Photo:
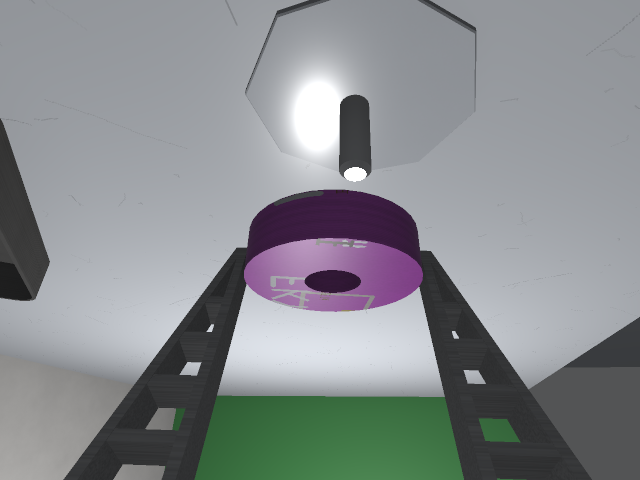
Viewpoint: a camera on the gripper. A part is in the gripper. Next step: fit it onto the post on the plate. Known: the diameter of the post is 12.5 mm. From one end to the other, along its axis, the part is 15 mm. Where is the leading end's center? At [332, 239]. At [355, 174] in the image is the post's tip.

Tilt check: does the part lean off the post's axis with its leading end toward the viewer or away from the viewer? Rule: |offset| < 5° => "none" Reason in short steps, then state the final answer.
Leading end at [332, 239]
10 mm back along its center line: [332, 268]
If it were straight, that would be at [332, 268]
The difference has a component of 0.3 px toward the viewer
At about 1.38 px/mm, that's 0.3 / 1.38 = 0.2 mm
Its tail end leans asin(0.2 / 10) = 1° that way, so its leading end points away from the viewer
So: none
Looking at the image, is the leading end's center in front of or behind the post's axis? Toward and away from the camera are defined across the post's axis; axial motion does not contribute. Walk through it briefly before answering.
Leading end at [332, 239], post at [355, 174]
Gap along the axis ≈ 34.8 mm
Pushed straight on, it lands at [334, 152]
Its miss has a component of 21.9 px toward the viewer
Scale that way ≈ 1.76 px/mm
Offset = 21.9 / 1.76 = 12.4 mm
So: In front
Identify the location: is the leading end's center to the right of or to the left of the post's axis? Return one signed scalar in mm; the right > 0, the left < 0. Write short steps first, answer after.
Leading end at [332, 239], post at [355, 174]
Gap along the axis ≈ 34.8 mm
Pushed straight on, it lands at [334, 152]
Its miss has a component of 20.8 px to the left
Scale that way ≈ 2.73 px/mm
Offset = 20.8 / 2.73 = 7.6 mm
So: -7.6
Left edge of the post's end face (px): [344, 174]
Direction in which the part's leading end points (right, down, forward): [0.02, -0.87, 0.50]
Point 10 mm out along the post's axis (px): [355, 196]
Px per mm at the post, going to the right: 2.6
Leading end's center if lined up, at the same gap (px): [356, 256]
